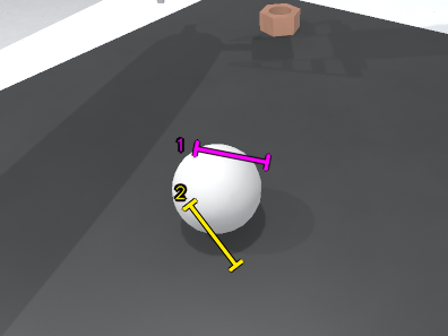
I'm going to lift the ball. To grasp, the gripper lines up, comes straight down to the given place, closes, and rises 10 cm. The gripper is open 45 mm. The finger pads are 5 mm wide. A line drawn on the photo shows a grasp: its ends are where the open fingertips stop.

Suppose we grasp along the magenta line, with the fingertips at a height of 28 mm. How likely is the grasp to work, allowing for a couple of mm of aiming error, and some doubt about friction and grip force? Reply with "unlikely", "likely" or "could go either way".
unlikely
